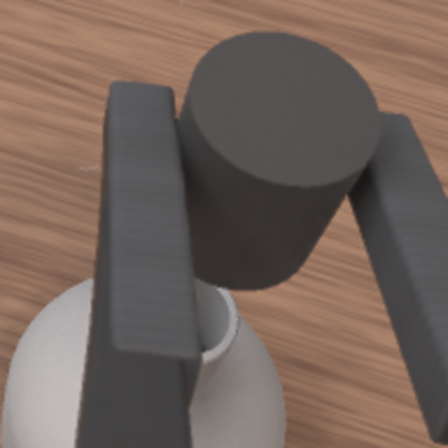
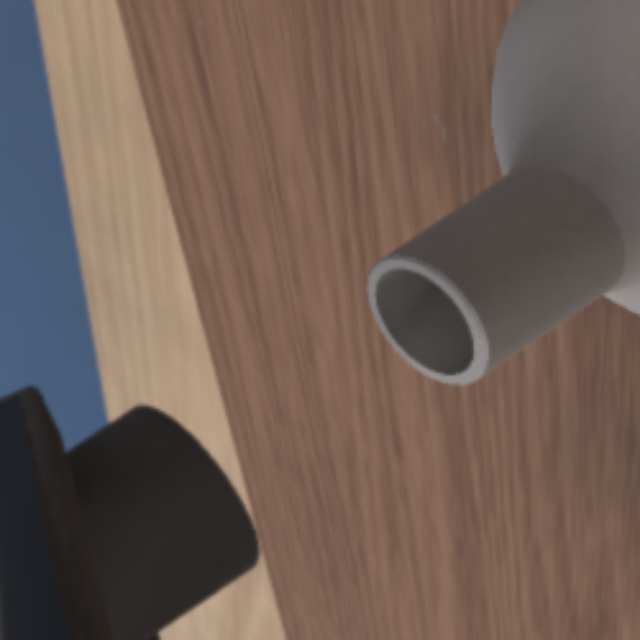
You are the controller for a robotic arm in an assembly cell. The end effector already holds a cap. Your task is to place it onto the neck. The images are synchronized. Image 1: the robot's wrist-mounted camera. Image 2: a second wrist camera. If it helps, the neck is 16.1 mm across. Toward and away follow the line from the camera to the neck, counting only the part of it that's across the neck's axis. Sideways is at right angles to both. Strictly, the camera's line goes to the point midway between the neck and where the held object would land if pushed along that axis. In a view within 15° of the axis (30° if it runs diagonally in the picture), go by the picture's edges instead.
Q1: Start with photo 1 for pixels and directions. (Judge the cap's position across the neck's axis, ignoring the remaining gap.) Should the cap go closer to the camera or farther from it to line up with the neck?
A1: Farther
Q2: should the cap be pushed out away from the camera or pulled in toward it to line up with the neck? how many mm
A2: pushed out away from the camera, 1 mm
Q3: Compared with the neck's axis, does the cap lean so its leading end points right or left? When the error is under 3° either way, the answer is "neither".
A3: neither
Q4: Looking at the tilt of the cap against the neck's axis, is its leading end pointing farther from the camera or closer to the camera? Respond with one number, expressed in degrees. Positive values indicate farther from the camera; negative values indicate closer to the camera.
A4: 0.0
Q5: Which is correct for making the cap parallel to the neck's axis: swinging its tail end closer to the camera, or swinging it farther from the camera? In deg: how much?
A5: 0.0°
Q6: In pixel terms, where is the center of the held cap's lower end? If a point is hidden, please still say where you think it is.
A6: x=232, y=218
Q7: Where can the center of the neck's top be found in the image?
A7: x=186, y=312
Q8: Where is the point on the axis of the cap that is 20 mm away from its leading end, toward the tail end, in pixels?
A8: x=274, y=127
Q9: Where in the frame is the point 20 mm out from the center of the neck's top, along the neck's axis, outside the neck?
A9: x=215, y=250
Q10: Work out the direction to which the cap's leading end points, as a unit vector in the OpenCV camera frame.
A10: [-0.08, 0.60, 0.80]
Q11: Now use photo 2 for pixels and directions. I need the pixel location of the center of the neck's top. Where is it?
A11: x=422, y=322
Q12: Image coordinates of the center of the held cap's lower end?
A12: x=193, y=485
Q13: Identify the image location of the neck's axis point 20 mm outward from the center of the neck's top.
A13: x=269, y=425
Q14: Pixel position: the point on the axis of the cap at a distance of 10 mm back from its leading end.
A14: x=114, y=538
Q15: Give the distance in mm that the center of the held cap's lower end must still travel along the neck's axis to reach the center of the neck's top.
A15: 31 mm
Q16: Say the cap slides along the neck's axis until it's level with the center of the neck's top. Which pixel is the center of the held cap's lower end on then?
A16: x=431, y=326
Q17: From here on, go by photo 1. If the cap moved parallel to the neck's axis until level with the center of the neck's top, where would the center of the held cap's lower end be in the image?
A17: x=185, y=319
